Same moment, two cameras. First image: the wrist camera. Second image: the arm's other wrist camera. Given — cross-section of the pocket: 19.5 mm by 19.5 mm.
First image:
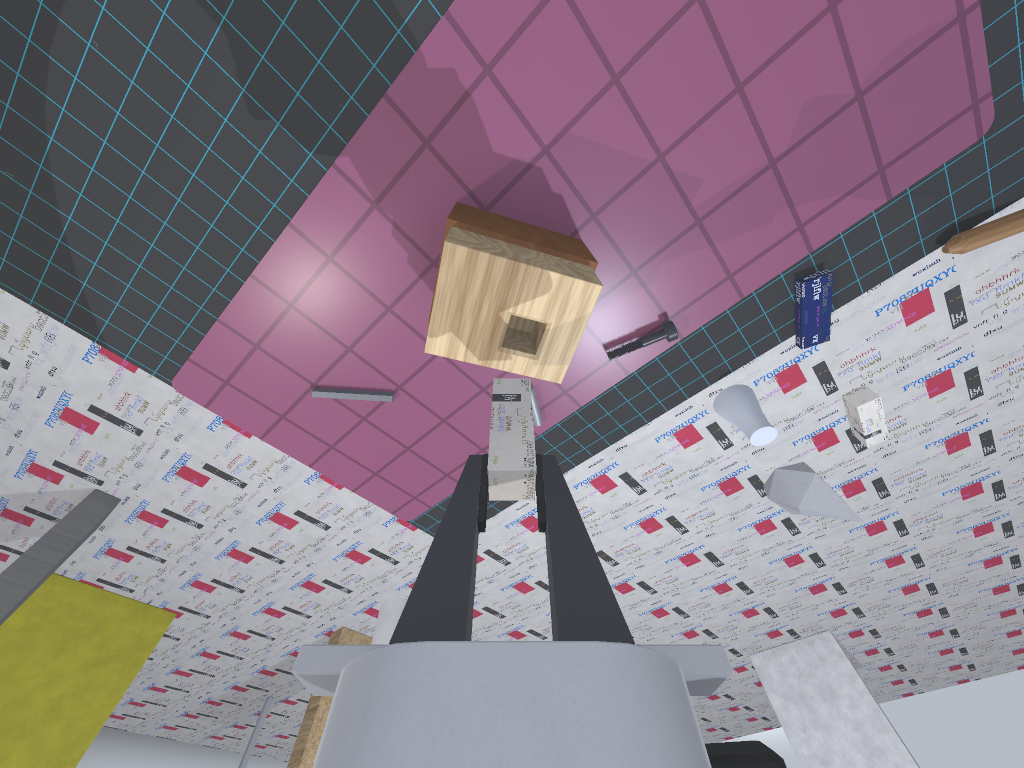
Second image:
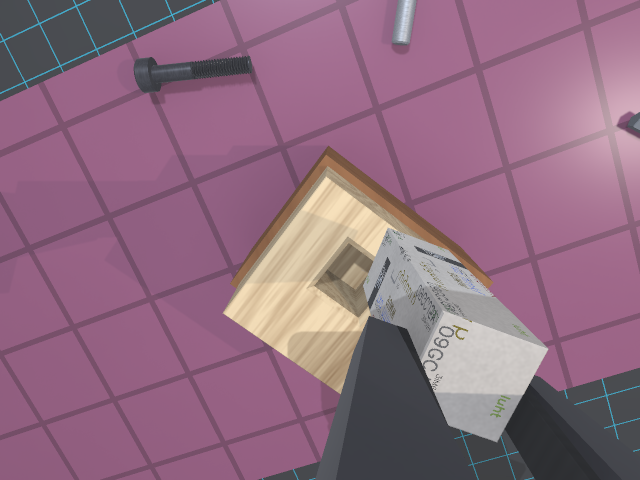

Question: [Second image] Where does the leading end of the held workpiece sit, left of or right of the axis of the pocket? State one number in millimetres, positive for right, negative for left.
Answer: 16

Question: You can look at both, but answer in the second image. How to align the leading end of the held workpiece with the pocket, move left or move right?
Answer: Left

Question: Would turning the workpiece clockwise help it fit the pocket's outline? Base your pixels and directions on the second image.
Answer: Yes.

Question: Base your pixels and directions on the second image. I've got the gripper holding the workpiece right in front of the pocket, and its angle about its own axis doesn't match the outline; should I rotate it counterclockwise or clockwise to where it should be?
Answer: Rotate it 16° clockwise.

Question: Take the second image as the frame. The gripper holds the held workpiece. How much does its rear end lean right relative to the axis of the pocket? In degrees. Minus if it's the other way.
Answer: 2

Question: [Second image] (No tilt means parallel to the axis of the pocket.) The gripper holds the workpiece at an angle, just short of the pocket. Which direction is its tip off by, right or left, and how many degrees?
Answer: Left, 2 degrees

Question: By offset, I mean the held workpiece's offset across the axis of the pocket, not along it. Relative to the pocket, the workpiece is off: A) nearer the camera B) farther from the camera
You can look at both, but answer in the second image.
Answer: A

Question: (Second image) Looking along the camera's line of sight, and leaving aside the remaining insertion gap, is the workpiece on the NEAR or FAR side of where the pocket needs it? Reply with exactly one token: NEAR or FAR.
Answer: NEAR
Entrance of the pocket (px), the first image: (524, 337)
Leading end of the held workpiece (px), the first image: (512, 392)
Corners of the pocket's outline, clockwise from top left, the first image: (511, 316), (547, 325), (535, 356), (501, 348)
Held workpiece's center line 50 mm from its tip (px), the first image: (512, 469)
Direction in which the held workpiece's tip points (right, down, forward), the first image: [0.00, -0.59, 0.81]
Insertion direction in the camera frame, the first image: [-0.03, -0.56, 0.83]
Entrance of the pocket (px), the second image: (353, 283)
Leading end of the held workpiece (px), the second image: (404, 267)
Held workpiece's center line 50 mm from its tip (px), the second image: (456, 355)
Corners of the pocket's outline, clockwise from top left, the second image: (348, 244), (394, 278), (358, 320), (313, 288)
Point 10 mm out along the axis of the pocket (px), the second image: (355, 294)
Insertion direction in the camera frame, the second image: [0.05, -0.26, 0.96]
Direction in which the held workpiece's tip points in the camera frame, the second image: [0.02, -0.24, 0.97]
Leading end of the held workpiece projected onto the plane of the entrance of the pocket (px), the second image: (394, 243)
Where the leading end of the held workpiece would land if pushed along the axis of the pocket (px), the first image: (510, 366)

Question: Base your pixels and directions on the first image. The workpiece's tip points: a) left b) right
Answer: b

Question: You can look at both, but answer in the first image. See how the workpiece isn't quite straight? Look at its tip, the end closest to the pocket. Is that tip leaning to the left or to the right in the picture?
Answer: Right
